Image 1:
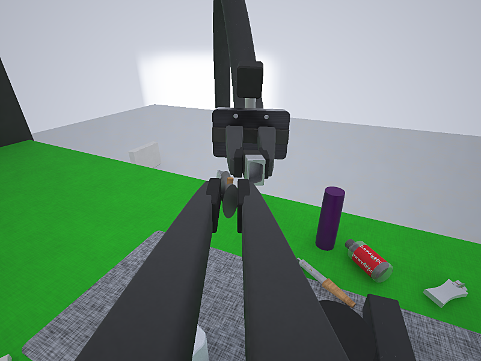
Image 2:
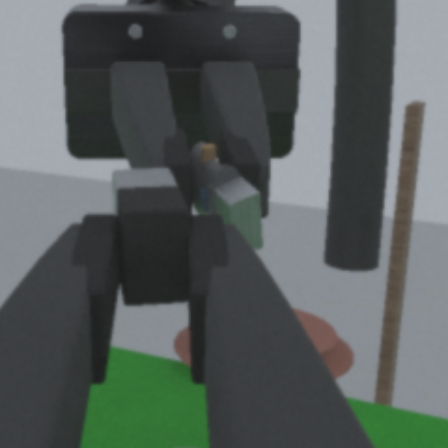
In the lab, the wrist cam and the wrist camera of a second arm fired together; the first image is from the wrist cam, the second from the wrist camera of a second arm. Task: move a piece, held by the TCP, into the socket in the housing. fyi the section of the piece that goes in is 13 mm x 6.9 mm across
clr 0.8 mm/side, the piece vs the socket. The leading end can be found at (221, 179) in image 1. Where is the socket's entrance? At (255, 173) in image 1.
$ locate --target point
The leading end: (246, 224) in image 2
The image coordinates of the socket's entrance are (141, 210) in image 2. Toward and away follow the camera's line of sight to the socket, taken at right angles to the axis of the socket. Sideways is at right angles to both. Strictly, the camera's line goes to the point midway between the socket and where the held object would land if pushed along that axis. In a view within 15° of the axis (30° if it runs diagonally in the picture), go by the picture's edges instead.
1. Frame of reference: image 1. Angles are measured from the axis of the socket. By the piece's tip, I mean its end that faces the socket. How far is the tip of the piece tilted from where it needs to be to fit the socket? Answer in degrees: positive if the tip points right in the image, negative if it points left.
-6°
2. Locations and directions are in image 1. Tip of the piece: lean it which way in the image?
Right
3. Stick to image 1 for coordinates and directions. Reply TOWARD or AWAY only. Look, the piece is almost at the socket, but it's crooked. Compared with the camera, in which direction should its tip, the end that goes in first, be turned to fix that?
AWAY
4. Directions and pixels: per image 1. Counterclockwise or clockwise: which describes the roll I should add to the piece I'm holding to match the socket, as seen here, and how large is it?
Counterclockwise, 6°.
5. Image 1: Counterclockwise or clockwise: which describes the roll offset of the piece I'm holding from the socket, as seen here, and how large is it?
Clockwise, 6°.
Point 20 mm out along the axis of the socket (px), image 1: (262, 185)
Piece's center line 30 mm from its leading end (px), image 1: (230, 201)
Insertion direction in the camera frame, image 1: [-0.11, -0.36, 0.93]
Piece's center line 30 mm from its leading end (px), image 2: (204, 181)
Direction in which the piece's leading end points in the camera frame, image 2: [0.27, 0.32, -0.91]
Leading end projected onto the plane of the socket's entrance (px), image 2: (247, 224)
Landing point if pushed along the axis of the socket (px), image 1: (221, 179)
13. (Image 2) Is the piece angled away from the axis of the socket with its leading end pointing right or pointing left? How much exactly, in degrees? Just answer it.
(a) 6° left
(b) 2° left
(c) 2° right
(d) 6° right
d
